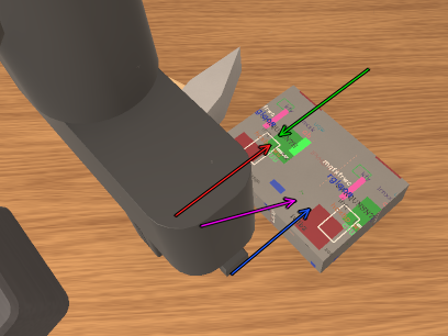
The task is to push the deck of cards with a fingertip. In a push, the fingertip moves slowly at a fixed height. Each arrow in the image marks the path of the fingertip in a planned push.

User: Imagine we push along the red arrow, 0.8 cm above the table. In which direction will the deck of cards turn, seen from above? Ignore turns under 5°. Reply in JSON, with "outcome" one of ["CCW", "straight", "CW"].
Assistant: {"outcome": "CW"}
